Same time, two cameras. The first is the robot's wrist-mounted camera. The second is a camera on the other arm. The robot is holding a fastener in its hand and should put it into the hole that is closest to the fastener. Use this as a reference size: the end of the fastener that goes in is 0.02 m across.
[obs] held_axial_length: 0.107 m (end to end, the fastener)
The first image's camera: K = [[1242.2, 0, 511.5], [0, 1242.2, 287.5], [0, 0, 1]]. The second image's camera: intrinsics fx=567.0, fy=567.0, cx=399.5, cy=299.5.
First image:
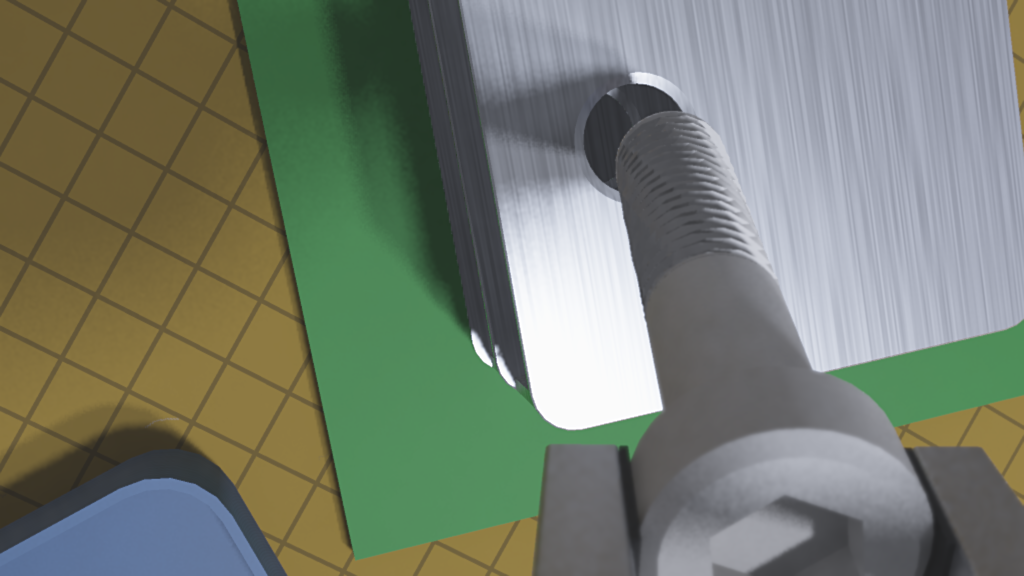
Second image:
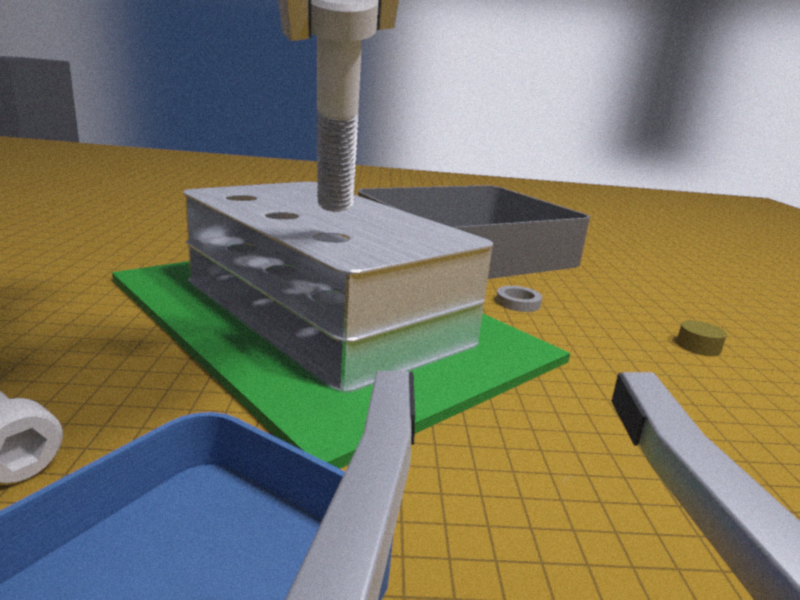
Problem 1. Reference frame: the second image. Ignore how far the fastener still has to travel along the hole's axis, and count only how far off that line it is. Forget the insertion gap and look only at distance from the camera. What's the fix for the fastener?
Move it away from the camera.

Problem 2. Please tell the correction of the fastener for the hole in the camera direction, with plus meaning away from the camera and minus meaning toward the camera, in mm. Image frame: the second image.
+3.6 mm

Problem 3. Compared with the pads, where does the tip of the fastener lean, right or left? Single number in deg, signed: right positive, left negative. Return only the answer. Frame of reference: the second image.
0

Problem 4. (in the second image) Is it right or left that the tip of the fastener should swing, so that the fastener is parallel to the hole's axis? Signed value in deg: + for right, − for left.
-1

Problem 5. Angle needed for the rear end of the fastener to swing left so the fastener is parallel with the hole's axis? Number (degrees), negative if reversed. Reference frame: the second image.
-1

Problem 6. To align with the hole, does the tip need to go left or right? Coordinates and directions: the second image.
left

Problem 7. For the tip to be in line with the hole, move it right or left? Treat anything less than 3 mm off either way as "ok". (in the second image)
ok

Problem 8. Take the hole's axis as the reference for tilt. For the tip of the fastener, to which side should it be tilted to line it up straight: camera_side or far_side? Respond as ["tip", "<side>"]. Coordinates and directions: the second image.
["tip", "camera_side"]

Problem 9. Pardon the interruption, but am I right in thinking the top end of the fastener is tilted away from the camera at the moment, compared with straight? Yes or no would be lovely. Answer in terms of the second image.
No
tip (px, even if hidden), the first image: [669, 160]
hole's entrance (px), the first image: [637, 139]
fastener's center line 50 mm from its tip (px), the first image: [709, 296]
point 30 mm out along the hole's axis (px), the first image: [691, 139]
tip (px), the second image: [335, 202]
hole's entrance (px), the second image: [331, 236]
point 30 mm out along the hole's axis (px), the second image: [333, 183]
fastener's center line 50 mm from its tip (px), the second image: [337, 118]
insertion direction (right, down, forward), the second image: [-0.08, 0.93, 0.37]
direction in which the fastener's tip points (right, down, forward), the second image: [-0.10, 0.69, 0.72]
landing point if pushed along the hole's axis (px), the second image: [333, 238]
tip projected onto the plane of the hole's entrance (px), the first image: [635, 158]

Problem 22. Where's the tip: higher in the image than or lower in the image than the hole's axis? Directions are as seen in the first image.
lower

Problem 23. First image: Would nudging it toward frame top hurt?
No

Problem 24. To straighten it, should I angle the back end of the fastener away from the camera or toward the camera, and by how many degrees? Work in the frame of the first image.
Away from the camera, 11 degrees
